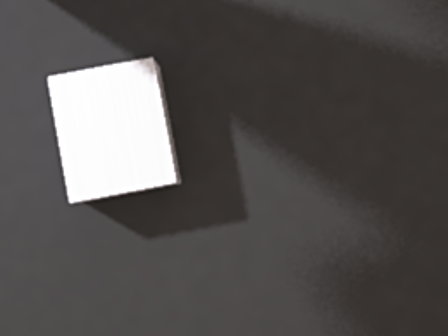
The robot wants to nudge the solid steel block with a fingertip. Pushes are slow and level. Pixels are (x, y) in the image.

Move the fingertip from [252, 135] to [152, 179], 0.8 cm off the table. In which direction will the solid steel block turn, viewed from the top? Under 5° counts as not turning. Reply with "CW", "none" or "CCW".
CW
